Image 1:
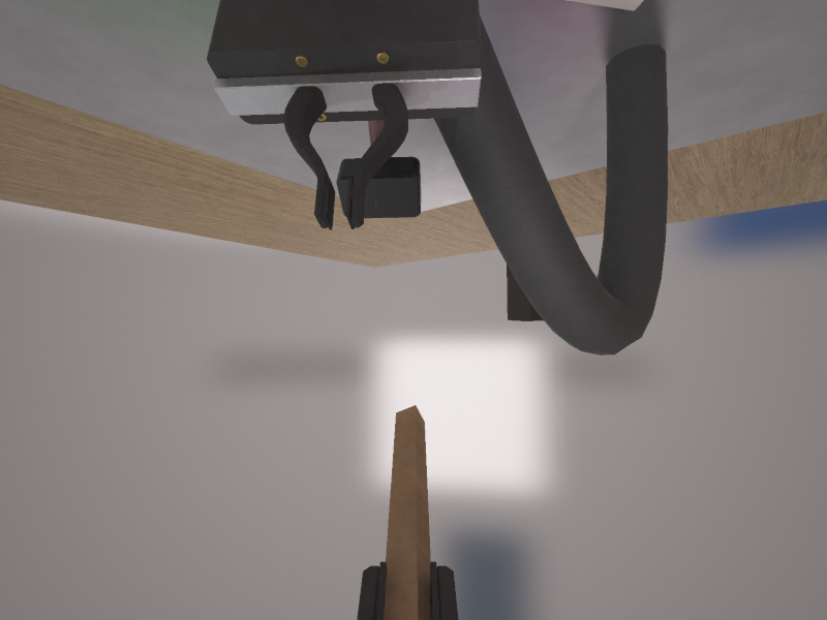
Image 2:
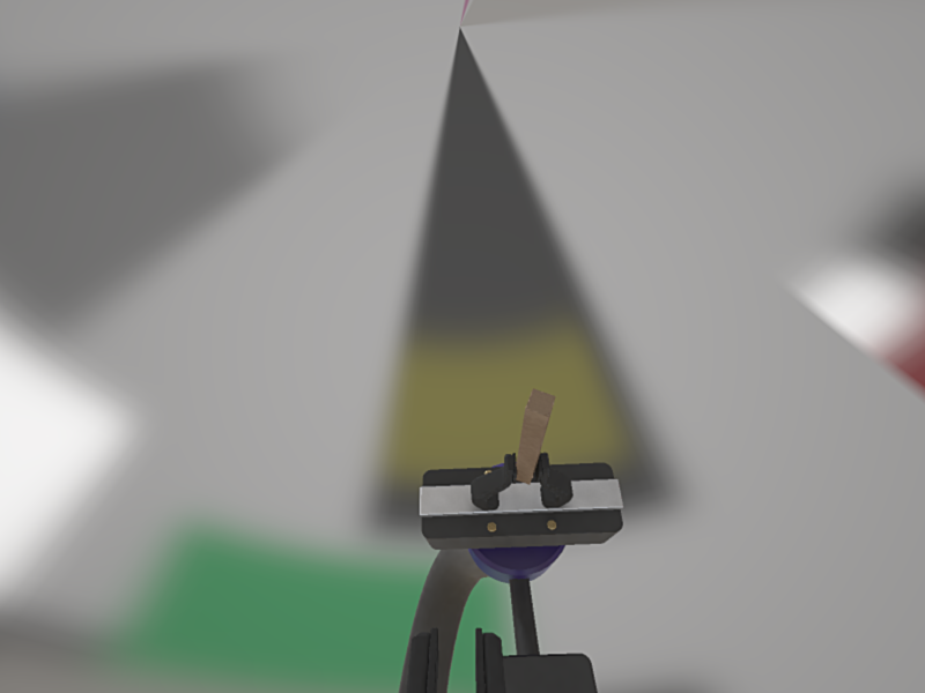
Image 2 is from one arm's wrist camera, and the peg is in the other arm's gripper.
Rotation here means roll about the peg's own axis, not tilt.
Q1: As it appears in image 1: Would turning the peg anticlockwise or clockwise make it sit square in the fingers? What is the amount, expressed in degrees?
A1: clockwise, 25 degrees
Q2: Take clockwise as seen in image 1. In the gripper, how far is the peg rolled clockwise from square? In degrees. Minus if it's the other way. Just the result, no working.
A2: -25
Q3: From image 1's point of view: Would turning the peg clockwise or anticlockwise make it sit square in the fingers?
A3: clockwise
